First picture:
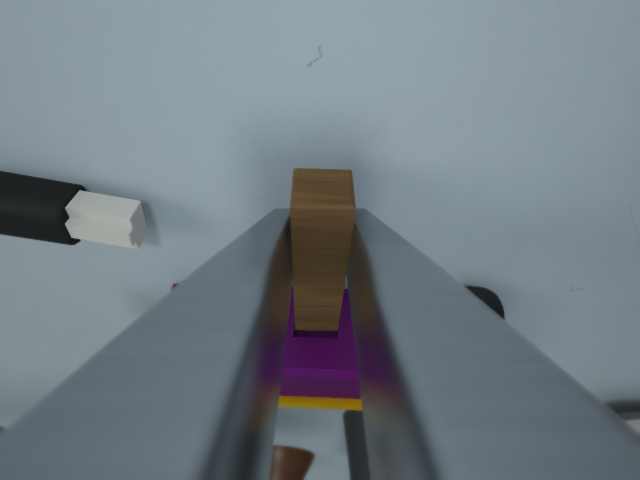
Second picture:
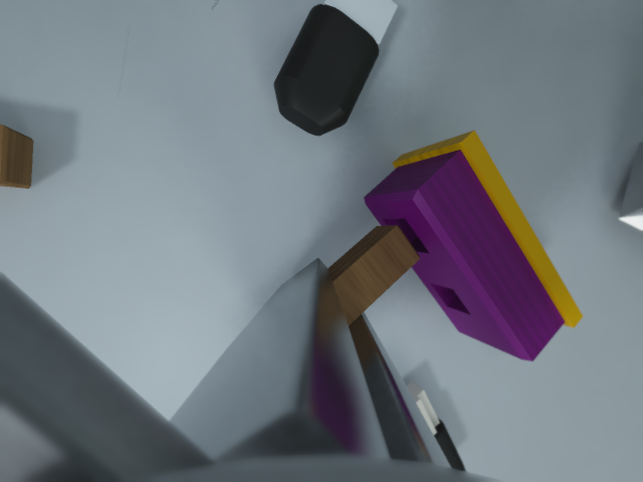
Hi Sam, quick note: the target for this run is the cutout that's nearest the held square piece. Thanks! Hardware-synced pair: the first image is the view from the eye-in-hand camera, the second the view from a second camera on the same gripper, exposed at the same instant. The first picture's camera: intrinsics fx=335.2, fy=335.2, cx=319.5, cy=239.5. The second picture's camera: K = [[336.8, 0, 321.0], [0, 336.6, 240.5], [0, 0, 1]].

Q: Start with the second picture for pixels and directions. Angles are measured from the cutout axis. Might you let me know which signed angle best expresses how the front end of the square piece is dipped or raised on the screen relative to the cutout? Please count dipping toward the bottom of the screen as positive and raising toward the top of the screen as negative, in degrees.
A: +1.7°
